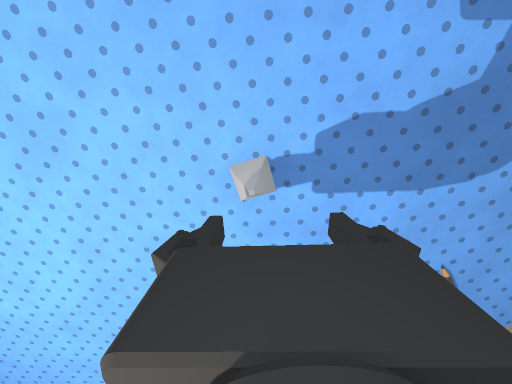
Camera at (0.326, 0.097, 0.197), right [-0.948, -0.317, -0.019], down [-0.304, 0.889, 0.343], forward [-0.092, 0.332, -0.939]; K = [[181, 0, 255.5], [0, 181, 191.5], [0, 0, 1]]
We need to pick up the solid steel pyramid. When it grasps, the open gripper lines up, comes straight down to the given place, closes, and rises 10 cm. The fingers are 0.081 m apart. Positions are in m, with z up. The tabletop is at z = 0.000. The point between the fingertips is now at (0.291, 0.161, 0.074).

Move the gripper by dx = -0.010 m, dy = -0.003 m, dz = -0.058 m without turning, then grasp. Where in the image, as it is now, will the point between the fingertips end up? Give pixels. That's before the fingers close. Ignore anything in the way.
(280, 197)

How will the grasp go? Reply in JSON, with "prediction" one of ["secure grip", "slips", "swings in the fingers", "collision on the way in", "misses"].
{"prediction": "collision on the way in"}

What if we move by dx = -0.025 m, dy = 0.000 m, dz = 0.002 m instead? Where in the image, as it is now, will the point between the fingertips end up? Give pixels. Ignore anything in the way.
(306, 235)

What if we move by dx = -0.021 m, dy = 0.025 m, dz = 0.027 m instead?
(294, 283)
